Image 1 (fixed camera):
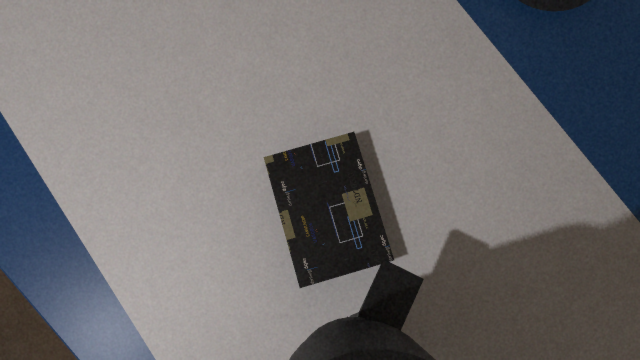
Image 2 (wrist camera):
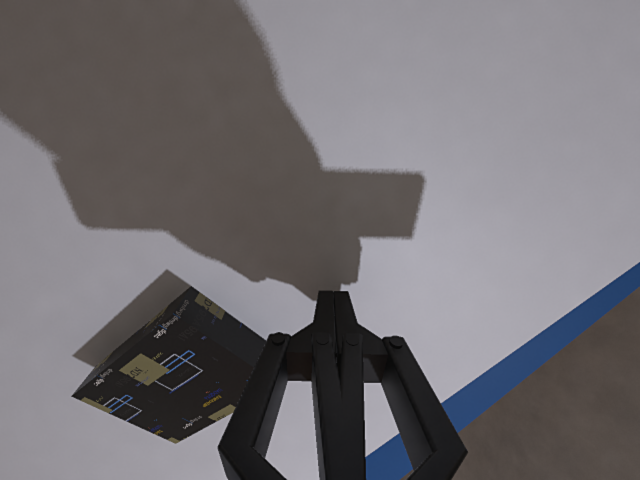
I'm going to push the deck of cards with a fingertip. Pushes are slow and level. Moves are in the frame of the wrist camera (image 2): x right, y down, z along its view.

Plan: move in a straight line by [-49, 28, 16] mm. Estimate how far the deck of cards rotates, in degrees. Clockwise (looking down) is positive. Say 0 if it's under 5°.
0
